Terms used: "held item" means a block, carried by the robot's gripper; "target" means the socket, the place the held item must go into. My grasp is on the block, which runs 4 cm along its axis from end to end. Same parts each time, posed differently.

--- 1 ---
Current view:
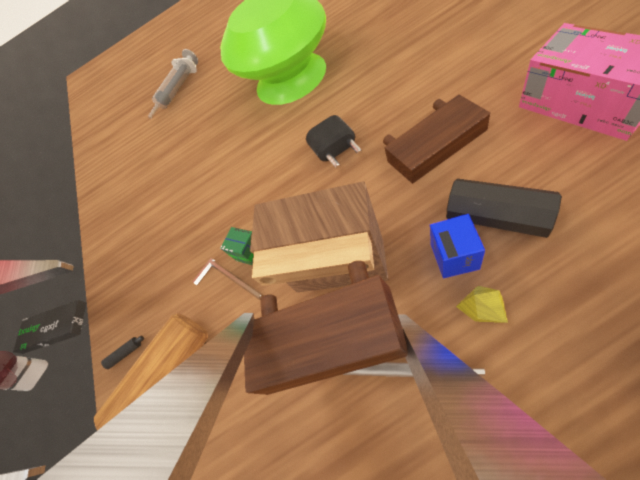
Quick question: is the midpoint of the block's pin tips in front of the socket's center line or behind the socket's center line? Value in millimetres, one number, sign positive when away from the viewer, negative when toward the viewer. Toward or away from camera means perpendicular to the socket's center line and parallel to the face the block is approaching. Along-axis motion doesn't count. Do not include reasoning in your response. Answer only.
-2.5
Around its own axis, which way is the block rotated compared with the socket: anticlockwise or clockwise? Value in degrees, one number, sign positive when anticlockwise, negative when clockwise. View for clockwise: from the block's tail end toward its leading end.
8
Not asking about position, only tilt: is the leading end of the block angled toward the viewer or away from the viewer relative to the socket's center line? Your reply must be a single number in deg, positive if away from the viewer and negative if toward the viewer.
4
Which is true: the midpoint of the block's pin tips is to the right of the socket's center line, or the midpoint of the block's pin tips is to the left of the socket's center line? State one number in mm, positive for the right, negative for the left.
-0.9

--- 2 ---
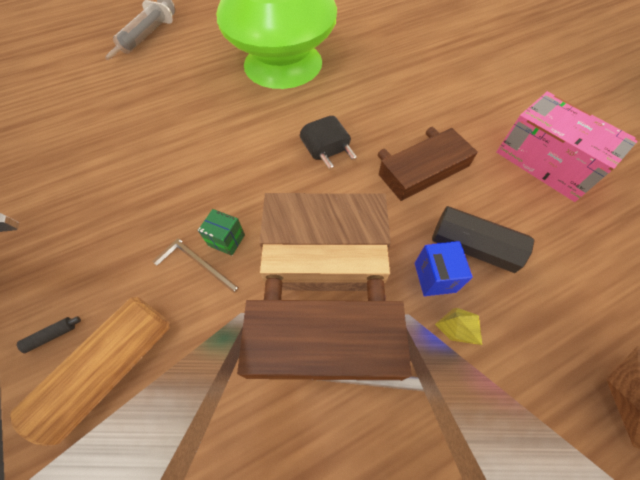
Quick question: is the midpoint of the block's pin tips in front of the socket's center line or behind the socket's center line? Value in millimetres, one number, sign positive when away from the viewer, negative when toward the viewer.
0.1
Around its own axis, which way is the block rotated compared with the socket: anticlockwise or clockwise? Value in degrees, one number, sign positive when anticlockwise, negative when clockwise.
0
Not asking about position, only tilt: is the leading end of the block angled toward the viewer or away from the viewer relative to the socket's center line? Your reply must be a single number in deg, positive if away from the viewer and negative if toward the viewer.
0
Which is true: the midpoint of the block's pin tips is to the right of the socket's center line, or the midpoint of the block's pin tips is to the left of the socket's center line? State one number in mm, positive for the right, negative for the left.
-0.1

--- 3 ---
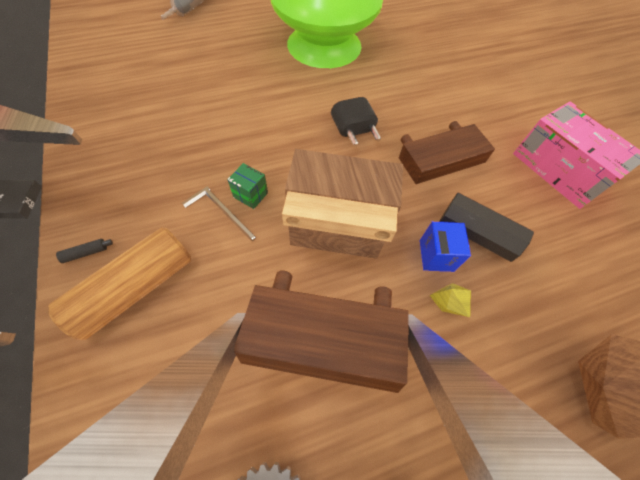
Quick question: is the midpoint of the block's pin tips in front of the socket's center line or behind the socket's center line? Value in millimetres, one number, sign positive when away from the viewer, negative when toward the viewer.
-2.4
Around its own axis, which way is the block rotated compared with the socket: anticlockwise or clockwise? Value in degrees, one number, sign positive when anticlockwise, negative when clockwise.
3
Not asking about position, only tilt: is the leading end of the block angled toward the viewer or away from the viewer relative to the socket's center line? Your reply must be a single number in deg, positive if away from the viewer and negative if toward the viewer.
8
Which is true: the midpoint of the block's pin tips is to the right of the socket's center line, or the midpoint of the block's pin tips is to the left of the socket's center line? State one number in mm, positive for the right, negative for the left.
1.7

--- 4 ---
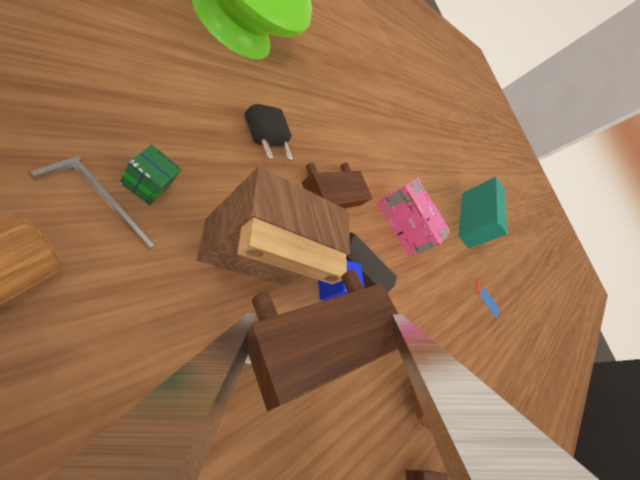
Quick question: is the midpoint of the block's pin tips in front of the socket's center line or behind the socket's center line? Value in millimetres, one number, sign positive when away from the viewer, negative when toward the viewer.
-8.2
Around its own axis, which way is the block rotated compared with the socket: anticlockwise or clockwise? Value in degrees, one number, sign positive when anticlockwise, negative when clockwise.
15
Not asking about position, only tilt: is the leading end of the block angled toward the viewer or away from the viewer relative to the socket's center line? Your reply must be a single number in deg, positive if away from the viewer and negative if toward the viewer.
-2
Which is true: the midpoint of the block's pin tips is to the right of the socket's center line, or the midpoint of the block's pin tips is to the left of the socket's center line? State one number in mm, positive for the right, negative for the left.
5.5

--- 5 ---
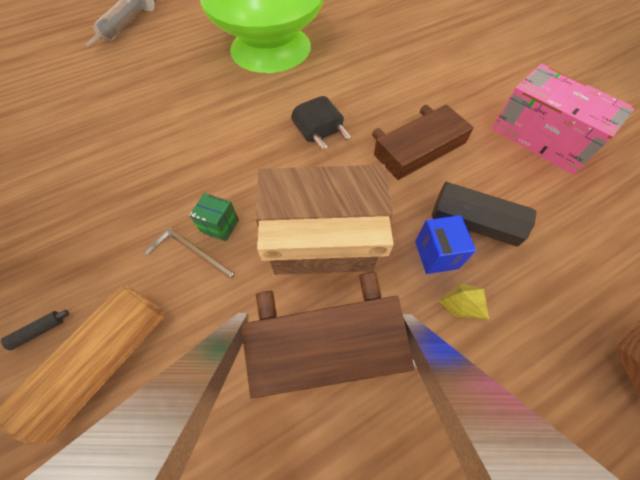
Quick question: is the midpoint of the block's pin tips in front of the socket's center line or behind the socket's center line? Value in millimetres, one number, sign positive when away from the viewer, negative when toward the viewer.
6.7
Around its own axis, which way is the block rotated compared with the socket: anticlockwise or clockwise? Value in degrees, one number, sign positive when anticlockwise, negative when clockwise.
5
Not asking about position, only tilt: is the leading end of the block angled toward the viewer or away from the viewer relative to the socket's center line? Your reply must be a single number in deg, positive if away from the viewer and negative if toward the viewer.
-17
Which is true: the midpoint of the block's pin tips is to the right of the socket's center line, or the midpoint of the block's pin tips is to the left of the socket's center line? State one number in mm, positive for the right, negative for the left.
-4.7

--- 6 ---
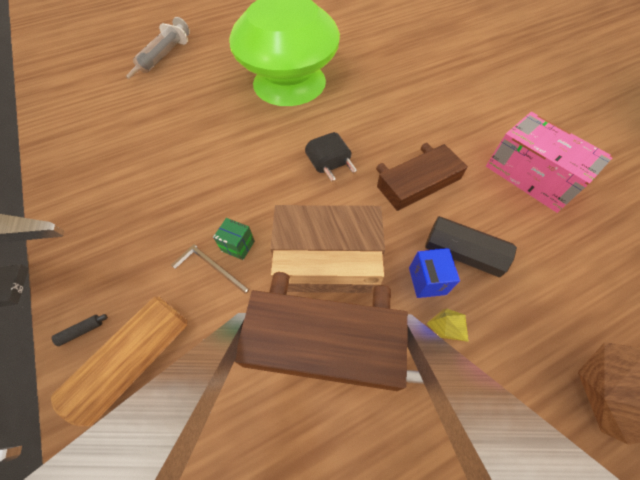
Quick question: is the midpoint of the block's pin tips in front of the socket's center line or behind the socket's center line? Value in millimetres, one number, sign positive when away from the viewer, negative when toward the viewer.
-19.7
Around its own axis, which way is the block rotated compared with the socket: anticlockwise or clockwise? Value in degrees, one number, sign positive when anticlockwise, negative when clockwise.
0
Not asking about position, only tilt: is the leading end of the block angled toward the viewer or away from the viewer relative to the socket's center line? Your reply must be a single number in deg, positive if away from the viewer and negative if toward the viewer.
0
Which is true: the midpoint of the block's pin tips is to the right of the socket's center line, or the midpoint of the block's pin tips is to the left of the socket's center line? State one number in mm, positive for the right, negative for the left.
2.0

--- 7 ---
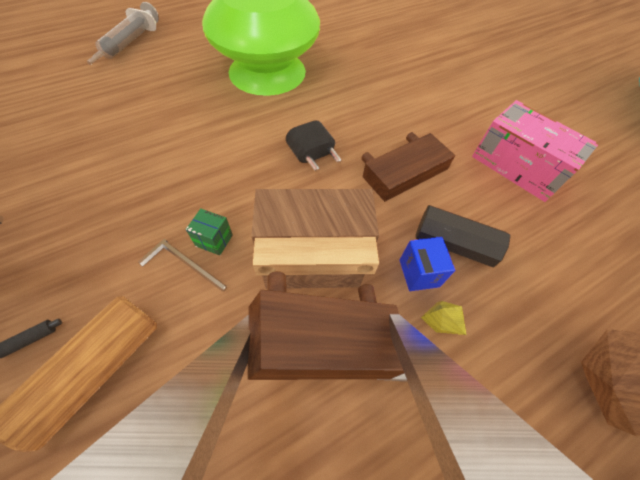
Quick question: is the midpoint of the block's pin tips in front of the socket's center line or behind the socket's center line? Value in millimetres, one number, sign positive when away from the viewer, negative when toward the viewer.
0.5
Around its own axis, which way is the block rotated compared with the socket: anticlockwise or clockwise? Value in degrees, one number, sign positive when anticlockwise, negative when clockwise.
-25
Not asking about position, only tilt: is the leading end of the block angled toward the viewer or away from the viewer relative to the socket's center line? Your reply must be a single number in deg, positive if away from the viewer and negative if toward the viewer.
4
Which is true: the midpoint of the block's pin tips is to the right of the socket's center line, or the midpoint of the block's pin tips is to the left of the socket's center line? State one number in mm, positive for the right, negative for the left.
3.3

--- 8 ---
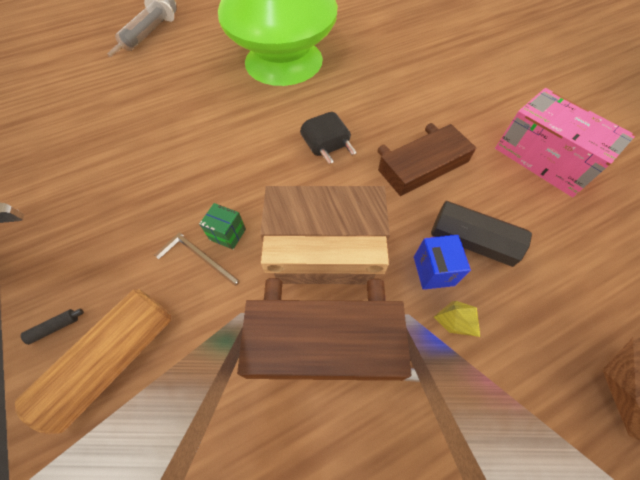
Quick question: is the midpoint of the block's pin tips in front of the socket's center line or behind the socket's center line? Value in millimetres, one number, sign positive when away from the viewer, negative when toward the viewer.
0.0
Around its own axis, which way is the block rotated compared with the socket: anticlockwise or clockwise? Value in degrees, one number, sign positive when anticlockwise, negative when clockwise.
0
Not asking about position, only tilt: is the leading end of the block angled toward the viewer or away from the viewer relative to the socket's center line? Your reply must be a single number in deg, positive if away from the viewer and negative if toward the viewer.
0
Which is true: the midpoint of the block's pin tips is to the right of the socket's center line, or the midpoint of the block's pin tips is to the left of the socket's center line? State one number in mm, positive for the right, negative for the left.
0.0
